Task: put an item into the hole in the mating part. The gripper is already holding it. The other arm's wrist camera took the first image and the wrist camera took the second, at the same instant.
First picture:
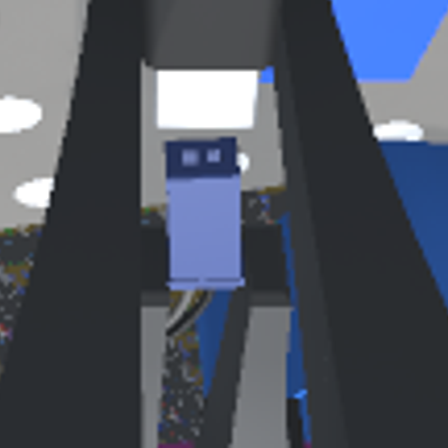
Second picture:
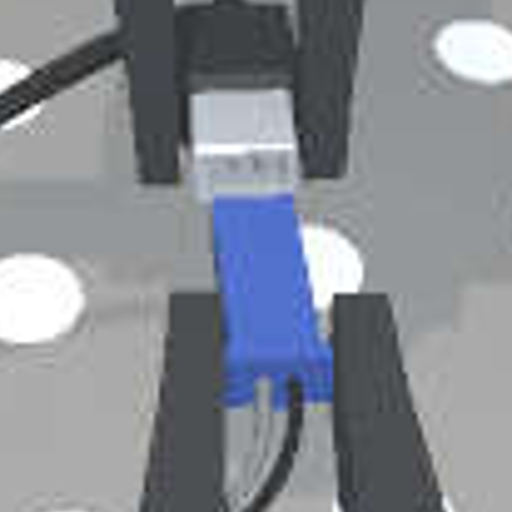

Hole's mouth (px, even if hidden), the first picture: [203, 97]
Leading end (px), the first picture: [201, 157]
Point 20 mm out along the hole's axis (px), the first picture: [198, 193]
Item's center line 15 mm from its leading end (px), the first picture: [203, 225]
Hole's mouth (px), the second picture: [245, 177]
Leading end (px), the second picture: [250, 213]
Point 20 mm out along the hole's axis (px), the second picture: [257, 296]
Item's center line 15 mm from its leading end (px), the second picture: [266, 309]
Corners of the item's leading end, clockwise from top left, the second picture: [210, 195], [292, 192], [290, 231], [210, 234]
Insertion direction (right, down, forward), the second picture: [-0.02, -0.50, 0.86]
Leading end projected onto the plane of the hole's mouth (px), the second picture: [245, 163]
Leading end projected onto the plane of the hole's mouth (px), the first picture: [204, 112]
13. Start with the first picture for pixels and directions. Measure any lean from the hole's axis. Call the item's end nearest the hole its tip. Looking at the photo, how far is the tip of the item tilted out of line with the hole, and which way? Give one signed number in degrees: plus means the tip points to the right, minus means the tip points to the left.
-2°
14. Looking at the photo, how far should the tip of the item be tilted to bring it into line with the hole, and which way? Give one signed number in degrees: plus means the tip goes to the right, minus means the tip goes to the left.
2°
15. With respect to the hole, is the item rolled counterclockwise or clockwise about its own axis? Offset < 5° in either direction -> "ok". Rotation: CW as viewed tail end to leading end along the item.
ok
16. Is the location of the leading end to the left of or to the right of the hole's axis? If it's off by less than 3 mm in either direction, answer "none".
none
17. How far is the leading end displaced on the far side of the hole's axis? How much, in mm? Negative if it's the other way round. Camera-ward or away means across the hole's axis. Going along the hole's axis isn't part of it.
-2
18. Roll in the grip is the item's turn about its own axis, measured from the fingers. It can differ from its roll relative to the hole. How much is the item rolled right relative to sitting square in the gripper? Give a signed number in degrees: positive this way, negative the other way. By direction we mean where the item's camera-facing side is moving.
0
